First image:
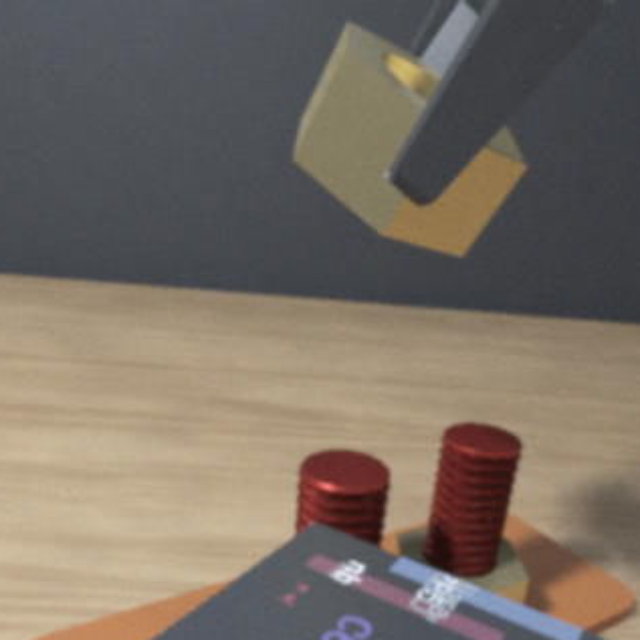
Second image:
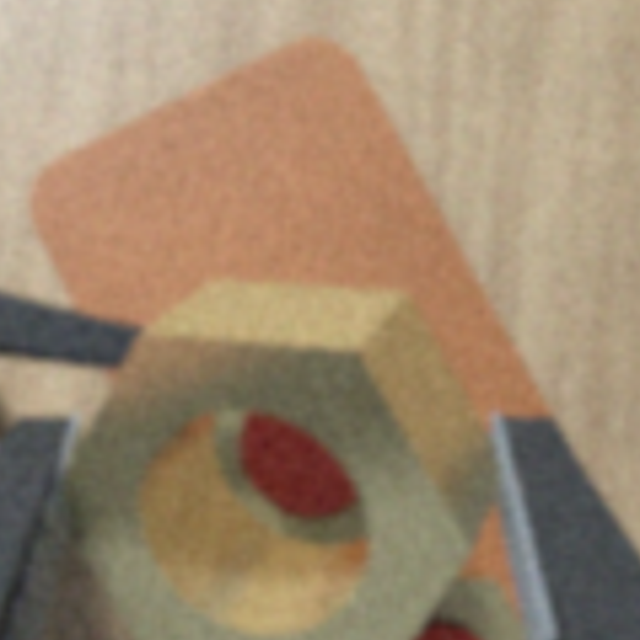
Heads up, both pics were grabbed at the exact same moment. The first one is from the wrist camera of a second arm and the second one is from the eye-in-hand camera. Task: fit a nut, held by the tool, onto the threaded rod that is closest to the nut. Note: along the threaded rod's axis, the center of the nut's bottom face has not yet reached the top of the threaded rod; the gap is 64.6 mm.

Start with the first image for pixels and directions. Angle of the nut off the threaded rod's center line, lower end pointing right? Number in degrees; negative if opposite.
-25
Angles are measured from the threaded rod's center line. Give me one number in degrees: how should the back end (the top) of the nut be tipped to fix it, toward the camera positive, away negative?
-15°
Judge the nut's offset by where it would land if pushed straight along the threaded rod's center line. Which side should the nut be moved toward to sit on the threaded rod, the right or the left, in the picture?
left
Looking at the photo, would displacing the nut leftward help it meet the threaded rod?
Yes
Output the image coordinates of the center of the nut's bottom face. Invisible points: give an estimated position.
(379, 189)
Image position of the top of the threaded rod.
(345, 467)
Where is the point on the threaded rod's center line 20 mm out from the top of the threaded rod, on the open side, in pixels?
(352, 392)
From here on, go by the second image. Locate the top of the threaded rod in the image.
(313, 445)
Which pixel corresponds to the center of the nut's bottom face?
(313, 447)
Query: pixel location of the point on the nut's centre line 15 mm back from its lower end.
(269, 502)
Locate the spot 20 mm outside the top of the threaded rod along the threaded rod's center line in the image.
(313, 442)
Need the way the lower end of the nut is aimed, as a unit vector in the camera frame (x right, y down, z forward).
[0.30, -0.23, 0.92]
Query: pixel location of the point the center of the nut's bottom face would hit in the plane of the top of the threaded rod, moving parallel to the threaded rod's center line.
(311, 454)
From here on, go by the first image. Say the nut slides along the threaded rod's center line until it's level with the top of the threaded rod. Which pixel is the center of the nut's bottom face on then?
(351, 468)
